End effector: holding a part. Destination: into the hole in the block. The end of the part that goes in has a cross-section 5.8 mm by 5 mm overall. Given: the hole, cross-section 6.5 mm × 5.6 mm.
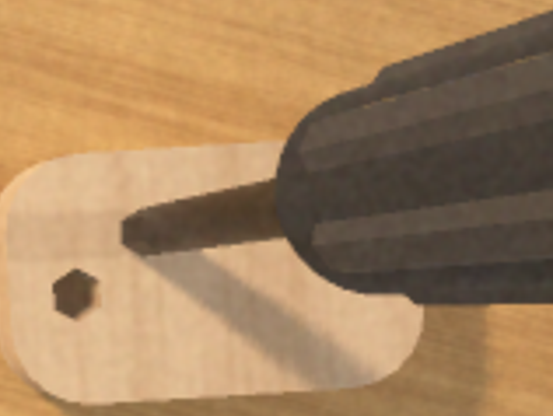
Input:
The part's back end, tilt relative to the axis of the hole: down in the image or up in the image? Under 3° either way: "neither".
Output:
neither

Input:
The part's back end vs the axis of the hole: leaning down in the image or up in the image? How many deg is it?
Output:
up, 2°

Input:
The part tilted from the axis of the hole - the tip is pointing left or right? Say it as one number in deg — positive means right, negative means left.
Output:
-1

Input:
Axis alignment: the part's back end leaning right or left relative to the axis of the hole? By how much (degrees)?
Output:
right, 1°

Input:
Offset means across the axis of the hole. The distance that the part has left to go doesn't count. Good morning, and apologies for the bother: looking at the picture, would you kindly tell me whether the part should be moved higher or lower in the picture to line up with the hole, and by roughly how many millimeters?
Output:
Lower, by 7.4 mm

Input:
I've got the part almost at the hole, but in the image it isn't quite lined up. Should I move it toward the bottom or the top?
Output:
bottom

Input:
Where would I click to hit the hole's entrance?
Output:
[77, 295]

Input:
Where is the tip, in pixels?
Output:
[140, 232]

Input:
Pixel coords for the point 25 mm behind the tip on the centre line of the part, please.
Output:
[210, 220]

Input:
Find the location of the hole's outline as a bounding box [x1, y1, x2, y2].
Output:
[52, 269, 101, 320]

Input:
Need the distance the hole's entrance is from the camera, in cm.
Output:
22.1 cm

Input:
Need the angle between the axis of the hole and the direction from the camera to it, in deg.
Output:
13°

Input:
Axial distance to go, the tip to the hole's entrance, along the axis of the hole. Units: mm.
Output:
Can't tell exactly when looking along the axis: roughly 0 to 11 mm. A side view would settle it.

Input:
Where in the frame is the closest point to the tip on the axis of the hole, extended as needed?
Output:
[79, 295]

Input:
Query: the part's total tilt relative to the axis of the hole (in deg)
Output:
2°
